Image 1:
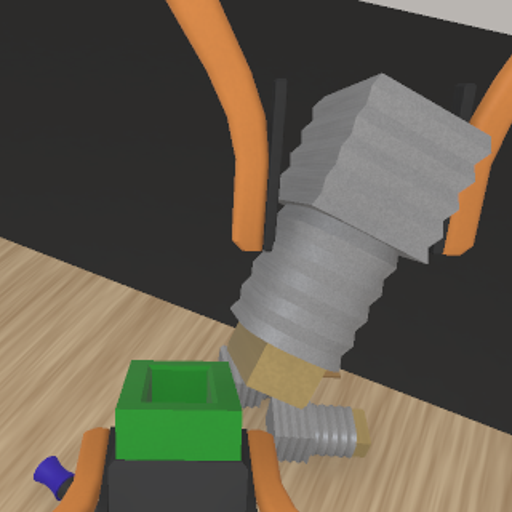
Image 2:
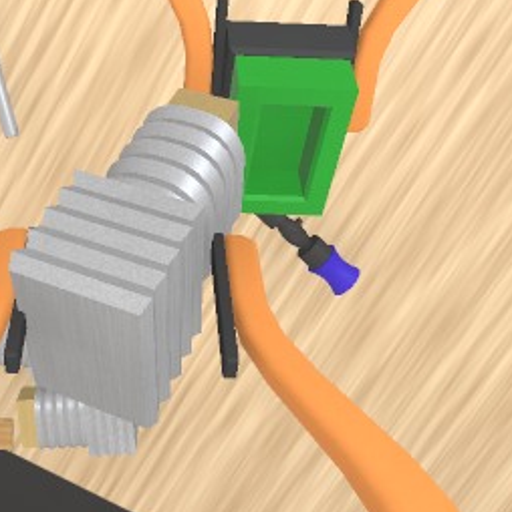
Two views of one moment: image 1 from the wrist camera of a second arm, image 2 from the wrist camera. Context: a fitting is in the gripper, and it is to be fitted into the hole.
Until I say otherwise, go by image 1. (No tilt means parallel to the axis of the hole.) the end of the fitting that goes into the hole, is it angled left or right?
left
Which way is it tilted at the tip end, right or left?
left
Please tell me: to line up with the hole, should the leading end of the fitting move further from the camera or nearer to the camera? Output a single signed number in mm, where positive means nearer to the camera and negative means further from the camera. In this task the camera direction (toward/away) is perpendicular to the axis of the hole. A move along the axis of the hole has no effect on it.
-5.1
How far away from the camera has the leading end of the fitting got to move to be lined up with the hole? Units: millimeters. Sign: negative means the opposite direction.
5.1
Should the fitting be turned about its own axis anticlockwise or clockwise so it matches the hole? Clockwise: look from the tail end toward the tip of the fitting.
Clockwise
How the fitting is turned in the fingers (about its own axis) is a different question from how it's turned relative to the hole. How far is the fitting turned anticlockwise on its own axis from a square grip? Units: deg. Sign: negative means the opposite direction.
5
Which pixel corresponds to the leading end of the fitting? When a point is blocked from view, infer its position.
(261, 377)
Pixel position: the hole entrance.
(179, 382)
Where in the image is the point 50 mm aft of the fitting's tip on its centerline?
(372, 164)
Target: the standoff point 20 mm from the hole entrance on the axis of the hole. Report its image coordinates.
(180, 297)
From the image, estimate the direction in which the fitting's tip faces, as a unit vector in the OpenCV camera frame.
[-0.43, 0.87, 0.25]
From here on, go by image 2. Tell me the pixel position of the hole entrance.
(284, 156)
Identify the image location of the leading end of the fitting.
(209, 142)
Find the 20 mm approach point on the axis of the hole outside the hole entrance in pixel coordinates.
(295, 219)
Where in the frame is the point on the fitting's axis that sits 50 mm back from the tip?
(109, 308)
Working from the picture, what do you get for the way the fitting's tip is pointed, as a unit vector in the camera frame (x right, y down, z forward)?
[0.40, -0.61, 0.68]
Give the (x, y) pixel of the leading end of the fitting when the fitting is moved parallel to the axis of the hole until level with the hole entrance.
(208, 133)
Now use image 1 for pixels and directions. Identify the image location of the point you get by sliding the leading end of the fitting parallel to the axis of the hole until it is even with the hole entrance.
(260, 391)
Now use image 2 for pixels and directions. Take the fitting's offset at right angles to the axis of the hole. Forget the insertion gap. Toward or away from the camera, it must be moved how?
Away from the camera
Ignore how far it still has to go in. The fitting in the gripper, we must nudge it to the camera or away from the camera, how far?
Away from the camera, 10.3 mm.
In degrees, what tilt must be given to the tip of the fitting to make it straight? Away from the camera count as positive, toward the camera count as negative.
-6°
